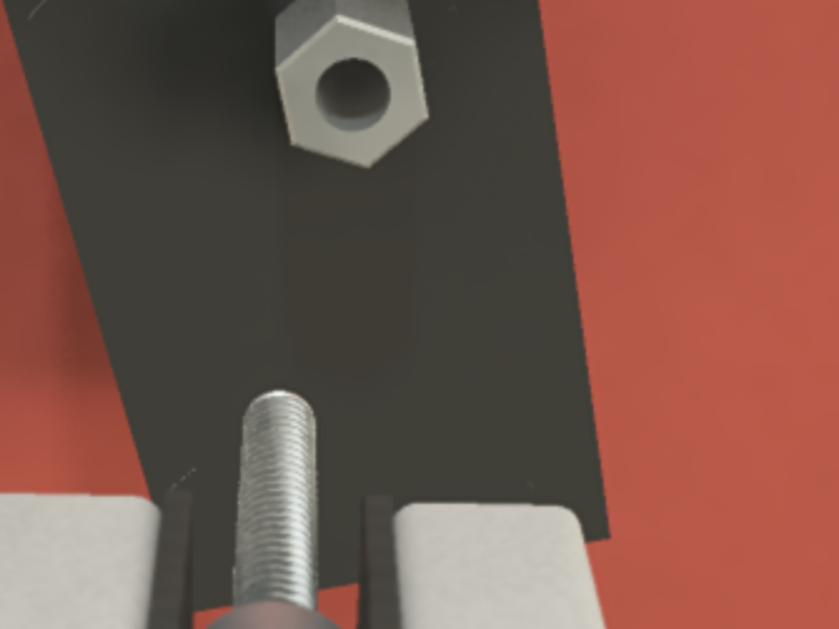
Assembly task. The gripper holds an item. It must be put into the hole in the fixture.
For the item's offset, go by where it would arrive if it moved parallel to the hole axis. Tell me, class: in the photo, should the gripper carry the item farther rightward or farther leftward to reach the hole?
It should carry it farther rightward.
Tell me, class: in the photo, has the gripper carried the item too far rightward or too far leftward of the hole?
It has carried it too far leftward.
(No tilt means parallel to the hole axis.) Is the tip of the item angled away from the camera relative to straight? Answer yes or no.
yes
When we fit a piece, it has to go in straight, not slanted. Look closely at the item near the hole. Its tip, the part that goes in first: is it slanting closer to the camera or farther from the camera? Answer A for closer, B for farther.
B
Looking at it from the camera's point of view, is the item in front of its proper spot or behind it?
behind
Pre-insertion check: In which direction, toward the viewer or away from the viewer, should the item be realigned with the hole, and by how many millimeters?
Toward the viewer, 20.9 mm
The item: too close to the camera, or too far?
Too far
